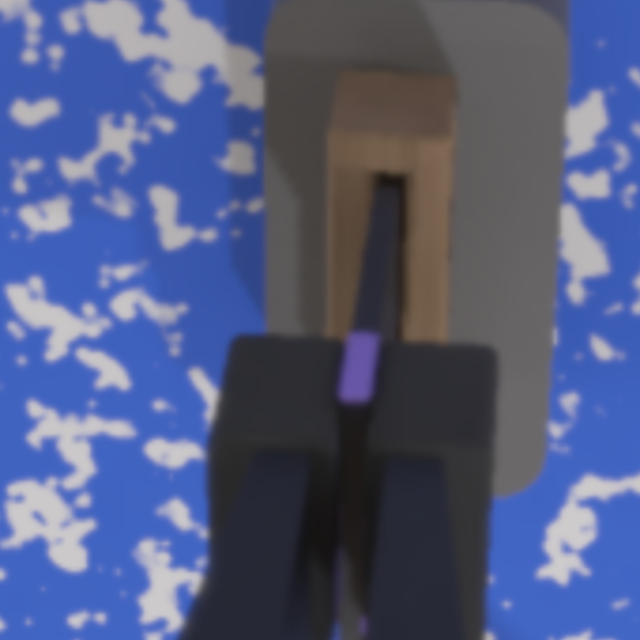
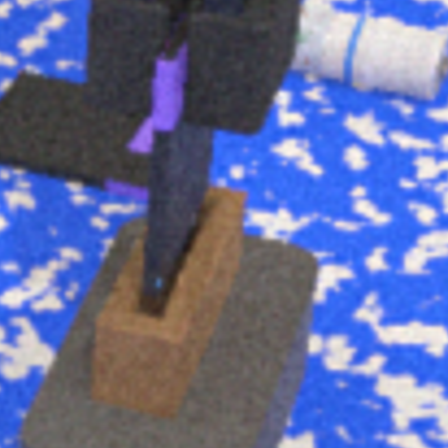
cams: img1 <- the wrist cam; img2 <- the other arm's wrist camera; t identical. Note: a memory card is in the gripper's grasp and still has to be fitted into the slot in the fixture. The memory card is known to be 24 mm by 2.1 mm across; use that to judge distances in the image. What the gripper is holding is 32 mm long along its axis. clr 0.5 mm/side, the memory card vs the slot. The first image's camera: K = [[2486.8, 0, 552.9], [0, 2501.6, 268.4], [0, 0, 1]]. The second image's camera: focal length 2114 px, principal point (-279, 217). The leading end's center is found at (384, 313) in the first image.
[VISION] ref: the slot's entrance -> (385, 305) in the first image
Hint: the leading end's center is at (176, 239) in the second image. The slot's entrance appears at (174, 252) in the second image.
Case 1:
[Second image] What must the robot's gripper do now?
It's lined up and straight, so guide it straight in.
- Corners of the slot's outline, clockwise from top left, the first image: (370, 173), (407, 175), (400, 430), (365, 428)
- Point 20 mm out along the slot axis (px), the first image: (368, 435)
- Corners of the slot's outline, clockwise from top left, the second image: (188, 194), (213, 199), (159, 316), (134, 310)
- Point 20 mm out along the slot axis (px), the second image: (186, 114)
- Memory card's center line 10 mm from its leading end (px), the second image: (181, 171)
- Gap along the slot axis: 1.8 mm
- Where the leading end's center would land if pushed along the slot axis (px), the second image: (175, 251)
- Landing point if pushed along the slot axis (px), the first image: (385, 302)
